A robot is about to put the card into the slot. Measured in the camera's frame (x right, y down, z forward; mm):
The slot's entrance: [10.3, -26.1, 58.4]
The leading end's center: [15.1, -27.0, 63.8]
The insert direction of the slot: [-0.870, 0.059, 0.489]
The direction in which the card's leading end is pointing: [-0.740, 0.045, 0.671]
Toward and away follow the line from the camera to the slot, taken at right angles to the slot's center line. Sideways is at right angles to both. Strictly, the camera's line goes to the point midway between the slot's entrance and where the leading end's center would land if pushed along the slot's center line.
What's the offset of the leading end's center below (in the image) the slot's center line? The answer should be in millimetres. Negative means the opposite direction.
2.3

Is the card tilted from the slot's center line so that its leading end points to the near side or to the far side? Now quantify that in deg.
far side, 12°

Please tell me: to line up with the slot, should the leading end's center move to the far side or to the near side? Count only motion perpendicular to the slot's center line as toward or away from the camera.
near side

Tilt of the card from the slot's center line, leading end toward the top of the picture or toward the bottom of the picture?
down
